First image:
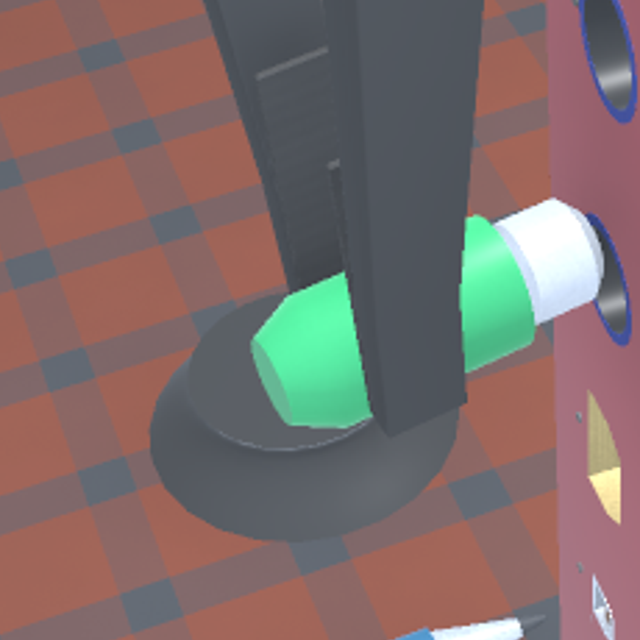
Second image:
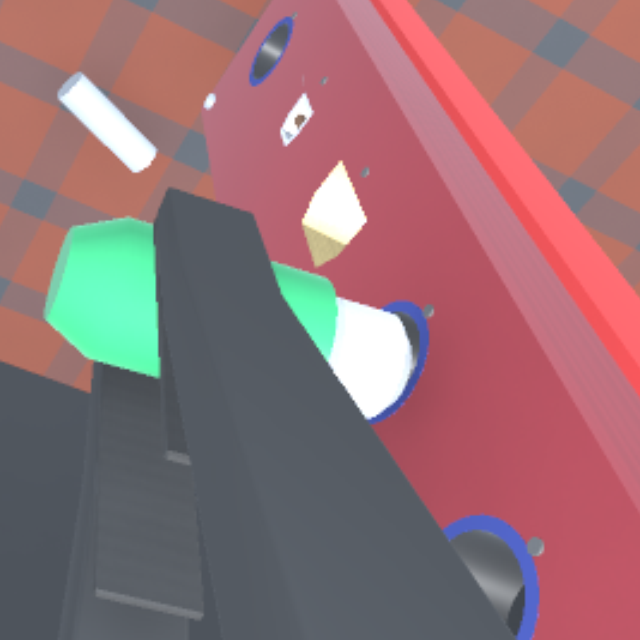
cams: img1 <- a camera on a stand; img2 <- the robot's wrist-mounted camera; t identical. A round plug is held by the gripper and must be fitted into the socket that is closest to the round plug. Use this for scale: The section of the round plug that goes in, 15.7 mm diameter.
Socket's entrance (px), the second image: (382, 361)
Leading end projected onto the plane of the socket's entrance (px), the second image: (403, 375)
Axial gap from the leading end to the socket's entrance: 0.0023 m
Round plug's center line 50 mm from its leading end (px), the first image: (274, 381)
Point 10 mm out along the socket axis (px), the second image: (329, 337)
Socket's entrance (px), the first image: (605, 280)
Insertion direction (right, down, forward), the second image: [0.87, 0.40, 0.28]
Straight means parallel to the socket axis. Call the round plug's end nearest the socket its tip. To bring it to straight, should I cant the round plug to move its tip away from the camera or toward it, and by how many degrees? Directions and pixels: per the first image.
Tip toward the camera, 6°
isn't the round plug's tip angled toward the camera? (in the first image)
no
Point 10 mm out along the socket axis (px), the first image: (541, 298)
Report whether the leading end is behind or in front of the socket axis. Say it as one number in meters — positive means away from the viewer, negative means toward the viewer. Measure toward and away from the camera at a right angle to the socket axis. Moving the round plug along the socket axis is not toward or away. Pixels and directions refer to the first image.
-0.0022
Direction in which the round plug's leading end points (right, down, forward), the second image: [0.94, 0.28, 0.18]
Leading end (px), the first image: (584, 243)
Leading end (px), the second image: (390, 369)
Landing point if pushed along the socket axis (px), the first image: (599, 239)
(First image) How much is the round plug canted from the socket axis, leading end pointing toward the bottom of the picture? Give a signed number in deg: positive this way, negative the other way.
-8
